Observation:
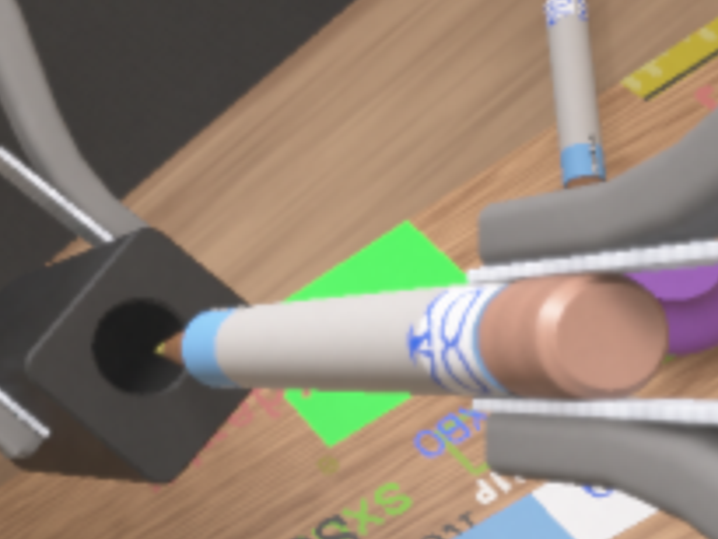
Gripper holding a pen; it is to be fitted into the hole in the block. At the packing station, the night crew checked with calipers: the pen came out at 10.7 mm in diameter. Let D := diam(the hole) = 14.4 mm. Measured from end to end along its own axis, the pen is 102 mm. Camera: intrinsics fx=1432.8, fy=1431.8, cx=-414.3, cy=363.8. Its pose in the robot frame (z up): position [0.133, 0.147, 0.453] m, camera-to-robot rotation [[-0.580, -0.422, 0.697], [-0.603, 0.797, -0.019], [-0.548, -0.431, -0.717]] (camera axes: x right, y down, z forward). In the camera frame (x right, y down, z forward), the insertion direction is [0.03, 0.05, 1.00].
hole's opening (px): (143, 347)
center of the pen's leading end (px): (160, 350)
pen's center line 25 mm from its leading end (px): (227, 348)
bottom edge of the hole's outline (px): (151, 393)
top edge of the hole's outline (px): (134, 301)
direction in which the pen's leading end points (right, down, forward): [0.04, 0.00, 1.00]
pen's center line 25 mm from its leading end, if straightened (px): (228, 339)
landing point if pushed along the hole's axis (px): (154, 351)

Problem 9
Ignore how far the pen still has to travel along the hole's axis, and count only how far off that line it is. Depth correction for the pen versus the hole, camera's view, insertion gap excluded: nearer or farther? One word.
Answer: nearer

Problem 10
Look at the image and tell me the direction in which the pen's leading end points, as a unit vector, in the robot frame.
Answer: [0.67, -0.04, -0.74]

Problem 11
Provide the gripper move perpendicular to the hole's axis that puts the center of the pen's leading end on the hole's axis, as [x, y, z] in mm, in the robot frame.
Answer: [1.2, 0.6, 1.1]

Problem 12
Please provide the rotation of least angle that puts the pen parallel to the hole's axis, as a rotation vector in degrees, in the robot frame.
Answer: [2, 1, 2]

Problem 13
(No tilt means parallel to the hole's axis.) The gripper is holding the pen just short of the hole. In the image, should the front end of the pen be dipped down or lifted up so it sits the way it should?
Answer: down

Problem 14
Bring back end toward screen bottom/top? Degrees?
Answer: Toward screen top, 2.5°
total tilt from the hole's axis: 2.7 deg
